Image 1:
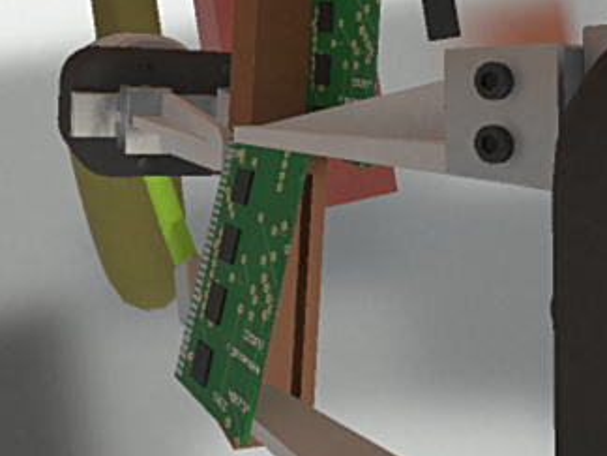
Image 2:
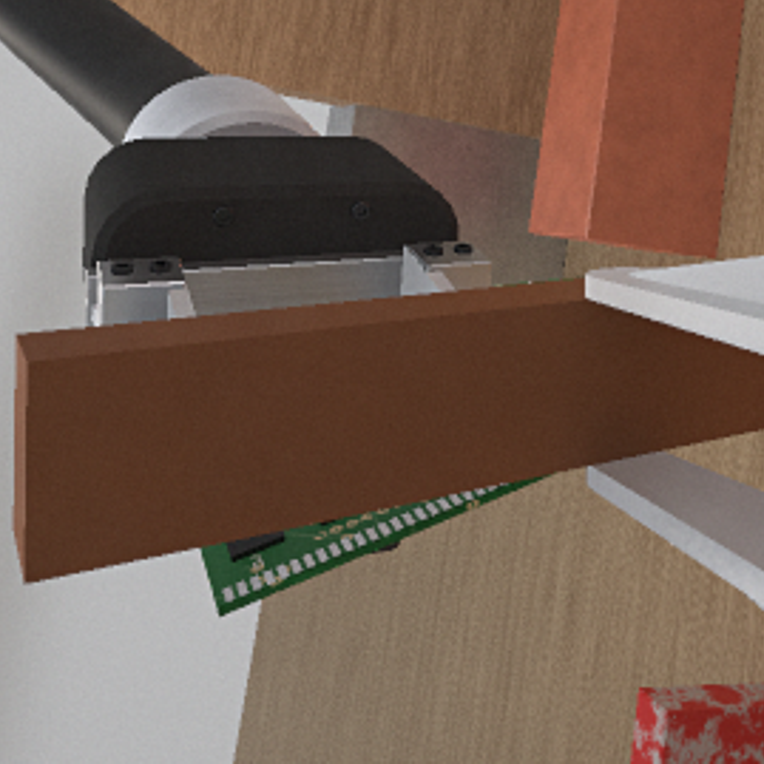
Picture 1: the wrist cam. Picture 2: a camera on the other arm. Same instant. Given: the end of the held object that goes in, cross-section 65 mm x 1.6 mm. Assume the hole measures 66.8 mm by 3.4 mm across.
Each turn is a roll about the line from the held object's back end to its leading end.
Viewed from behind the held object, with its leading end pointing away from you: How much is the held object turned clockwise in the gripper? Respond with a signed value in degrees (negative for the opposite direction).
+14

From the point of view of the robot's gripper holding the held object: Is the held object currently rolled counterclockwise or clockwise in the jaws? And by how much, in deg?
clockwise, 14 degrees

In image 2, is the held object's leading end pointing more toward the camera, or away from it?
toward

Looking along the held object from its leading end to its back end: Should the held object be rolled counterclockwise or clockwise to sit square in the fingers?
clockwise

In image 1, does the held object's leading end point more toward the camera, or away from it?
away
